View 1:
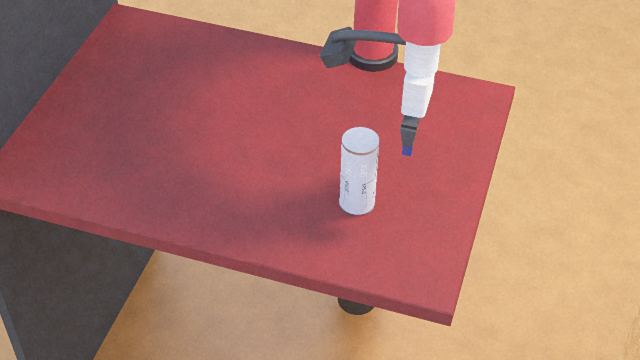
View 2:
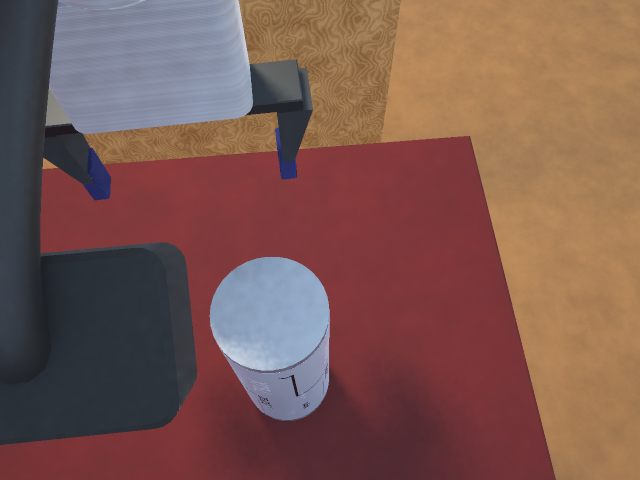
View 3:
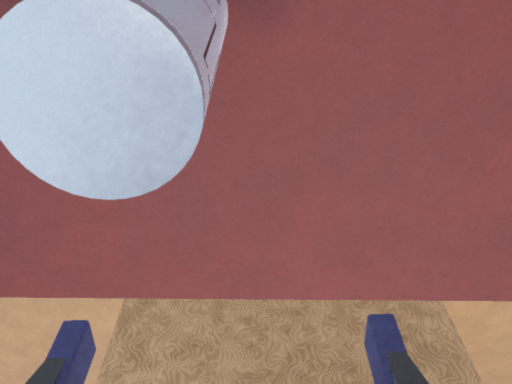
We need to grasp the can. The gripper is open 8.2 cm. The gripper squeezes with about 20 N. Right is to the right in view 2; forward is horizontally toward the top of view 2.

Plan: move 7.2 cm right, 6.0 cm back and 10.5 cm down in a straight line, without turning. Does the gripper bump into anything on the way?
Yes
